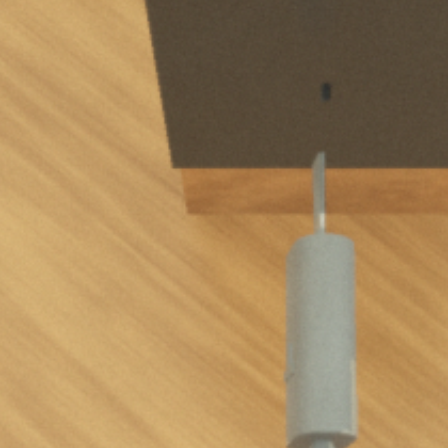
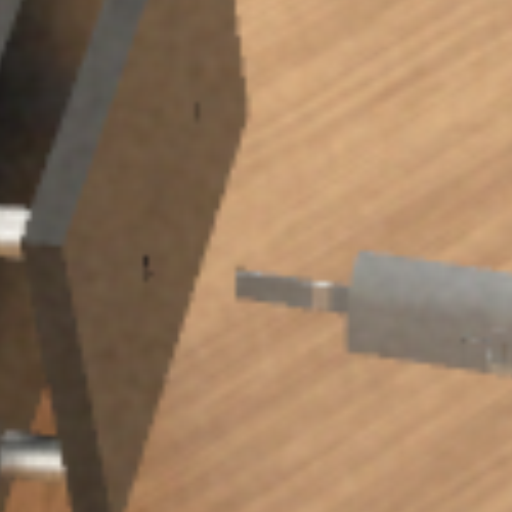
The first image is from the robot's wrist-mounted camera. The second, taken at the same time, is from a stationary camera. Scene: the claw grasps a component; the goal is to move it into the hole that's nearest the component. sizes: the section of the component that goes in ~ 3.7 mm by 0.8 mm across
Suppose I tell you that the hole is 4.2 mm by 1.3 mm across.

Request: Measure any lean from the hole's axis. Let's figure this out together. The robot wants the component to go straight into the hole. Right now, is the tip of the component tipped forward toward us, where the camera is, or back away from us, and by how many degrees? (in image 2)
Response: Forward toward us, 2.8 degrees.
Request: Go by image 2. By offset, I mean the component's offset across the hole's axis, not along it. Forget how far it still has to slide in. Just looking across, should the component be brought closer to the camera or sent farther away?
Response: farther away
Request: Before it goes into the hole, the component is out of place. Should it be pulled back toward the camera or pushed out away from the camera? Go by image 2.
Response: Pushed out
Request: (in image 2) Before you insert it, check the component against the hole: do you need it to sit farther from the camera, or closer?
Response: Farther
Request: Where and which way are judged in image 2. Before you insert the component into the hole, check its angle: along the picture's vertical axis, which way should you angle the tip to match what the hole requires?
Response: Down
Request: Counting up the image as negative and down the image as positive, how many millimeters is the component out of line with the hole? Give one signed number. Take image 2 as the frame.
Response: +1 mm
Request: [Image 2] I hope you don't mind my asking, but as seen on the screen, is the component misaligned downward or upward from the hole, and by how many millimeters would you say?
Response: Downward, 1 mm
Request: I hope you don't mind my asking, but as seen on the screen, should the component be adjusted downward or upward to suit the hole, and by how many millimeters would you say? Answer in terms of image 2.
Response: Upward, 1 mm
